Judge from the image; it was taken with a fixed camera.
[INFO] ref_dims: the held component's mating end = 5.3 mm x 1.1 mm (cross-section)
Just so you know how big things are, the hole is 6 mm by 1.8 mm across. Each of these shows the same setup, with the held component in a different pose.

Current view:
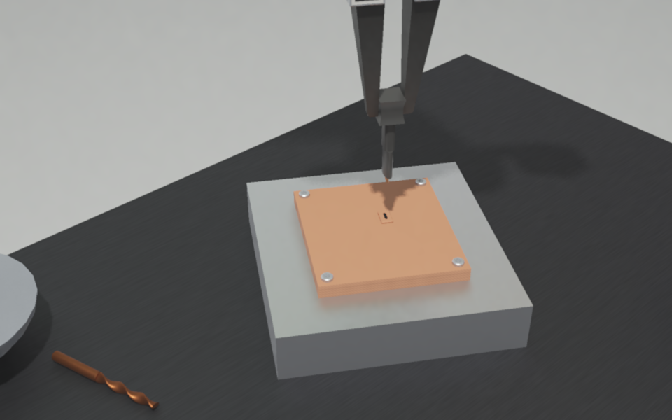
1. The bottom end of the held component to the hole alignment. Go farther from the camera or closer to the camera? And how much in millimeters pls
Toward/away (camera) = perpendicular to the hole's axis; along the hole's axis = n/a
0.0 mm
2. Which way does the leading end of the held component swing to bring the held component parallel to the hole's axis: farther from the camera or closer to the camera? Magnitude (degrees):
0 degrees
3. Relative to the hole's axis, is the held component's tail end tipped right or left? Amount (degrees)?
0 degrees
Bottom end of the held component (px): (386, 180)
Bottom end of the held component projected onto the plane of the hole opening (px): (385, 215)

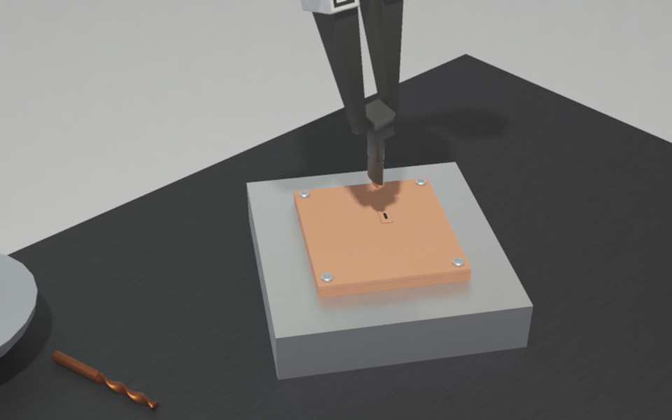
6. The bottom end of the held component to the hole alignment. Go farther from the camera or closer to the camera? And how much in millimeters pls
Farther, 1.1 mm
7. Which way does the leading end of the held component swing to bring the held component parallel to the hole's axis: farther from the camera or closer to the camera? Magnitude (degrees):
Closer, 11 degrees
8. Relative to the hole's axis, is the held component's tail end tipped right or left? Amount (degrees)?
0 degrees
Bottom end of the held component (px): (374, 185)
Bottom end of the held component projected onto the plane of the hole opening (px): (374, 216)

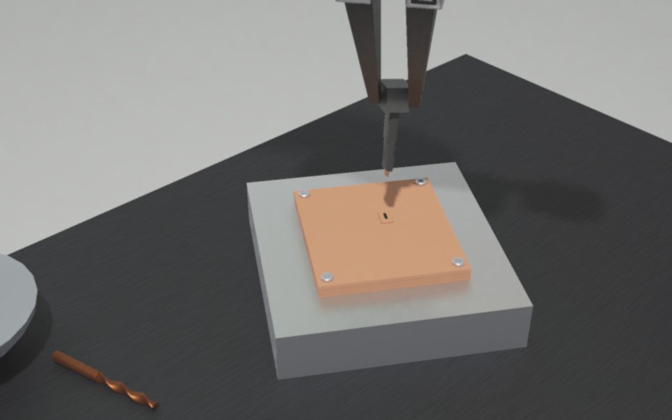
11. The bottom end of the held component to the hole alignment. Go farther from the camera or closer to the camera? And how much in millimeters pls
Closer, 1.1 mm
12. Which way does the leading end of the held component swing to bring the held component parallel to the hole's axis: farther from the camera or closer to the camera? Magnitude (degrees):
Farther, 9 degrees
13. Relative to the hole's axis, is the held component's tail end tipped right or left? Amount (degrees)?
Right, 3 degrees
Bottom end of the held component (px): (386, 175)
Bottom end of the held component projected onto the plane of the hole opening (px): (385, 214)

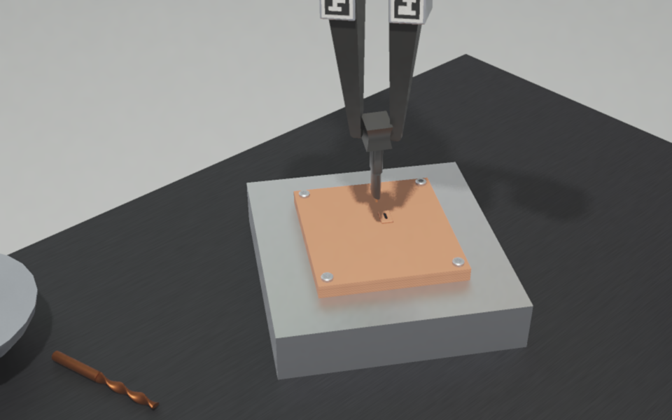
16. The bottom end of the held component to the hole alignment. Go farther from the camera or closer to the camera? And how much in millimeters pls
Farther, 6.9 mm
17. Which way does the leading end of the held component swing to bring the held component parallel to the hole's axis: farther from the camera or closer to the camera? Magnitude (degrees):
Closer, 6 degrees
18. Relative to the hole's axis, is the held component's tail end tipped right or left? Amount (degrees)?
Left, 1 degree
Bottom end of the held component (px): (375, 199)
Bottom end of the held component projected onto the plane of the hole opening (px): (374, 222)

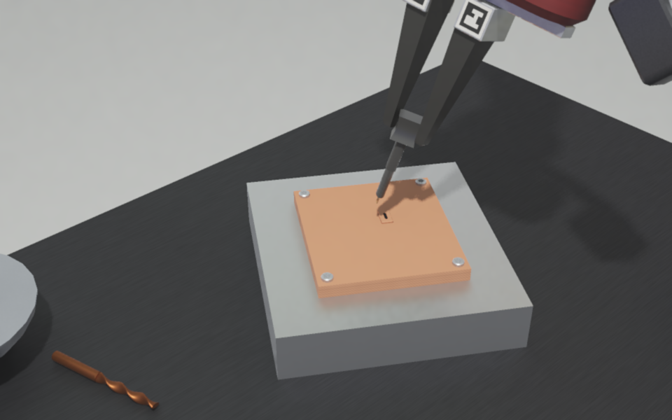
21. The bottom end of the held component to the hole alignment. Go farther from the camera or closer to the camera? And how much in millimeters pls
Farther, 1.8 mm
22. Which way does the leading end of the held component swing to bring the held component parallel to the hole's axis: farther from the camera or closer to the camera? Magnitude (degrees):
Farther, 11 degrees
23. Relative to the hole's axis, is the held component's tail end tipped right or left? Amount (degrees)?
Right, 19 degrees
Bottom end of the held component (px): (376, 201)
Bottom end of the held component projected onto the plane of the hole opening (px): (376, 217)

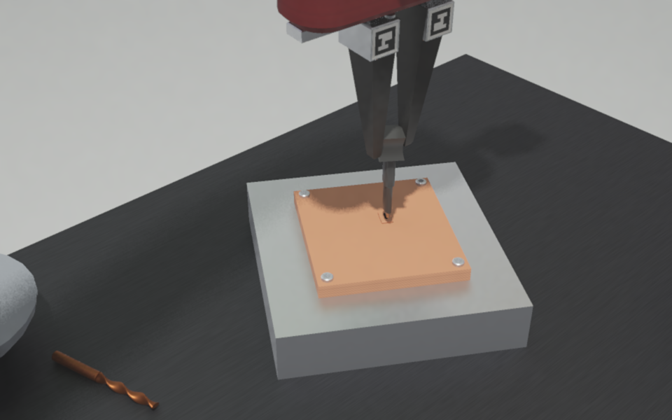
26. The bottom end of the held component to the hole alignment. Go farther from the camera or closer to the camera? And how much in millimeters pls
Farther, 3.6 mm
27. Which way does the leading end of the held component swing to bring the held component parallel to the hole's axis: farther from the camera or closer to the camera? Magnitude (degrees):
Farther, 2 degrees
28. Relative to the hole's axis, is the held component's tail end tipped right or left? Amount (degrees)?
0 degrees
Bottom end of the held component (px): (386, 215)
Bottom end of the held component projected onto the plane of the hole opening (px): (386, 219)

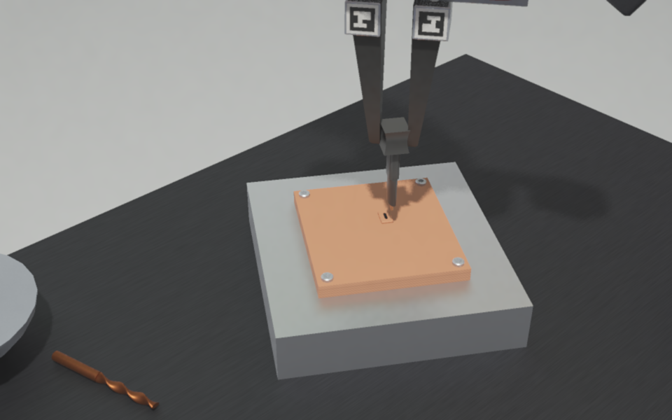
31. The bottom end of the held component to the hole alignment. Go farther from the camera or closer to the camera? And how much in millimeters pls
Farther, 2.4 mm
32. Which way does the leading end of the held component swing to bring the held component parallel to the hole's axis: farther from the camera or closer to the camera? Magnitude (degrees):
0 degrees
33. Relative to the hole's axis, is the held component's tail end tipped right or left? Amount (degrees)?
0 degrees
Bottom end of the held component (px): (391, 207)
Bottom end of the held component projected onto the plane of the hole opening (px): (390, 218)
